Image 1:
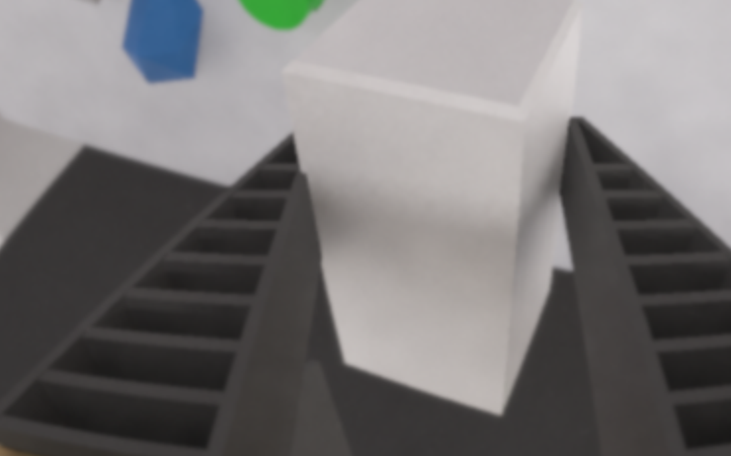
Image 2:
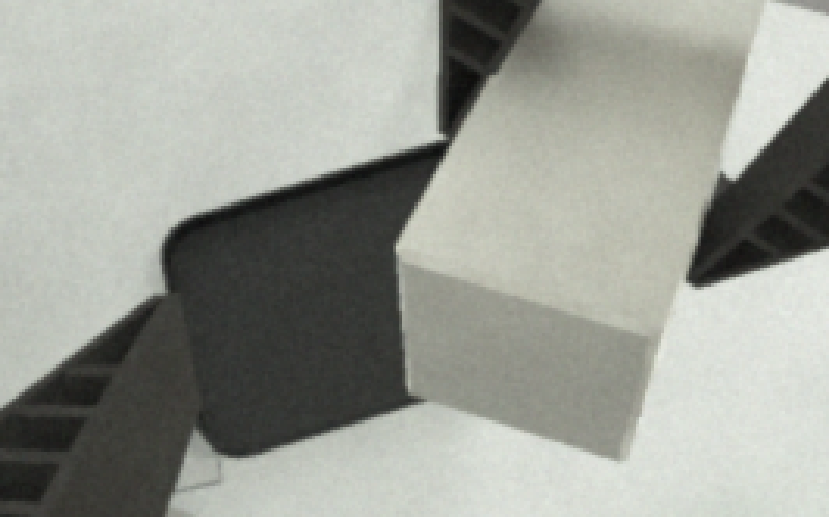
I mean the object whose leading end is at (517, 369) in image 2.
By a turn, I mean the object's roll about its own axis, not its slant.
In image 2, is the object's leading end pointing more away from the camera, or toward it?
toward

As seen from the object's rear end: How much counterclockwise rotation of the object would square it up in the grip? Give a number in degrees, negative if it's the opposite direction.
21.6

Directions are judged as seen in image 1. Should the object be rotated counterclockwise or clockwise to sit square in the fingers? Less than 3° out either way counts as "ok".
counterclockwise

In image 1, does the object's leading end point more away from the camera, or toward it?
away

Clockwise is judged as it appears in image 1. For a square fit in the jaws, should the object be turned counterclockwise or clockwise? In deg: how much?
21.6° counterclockwise
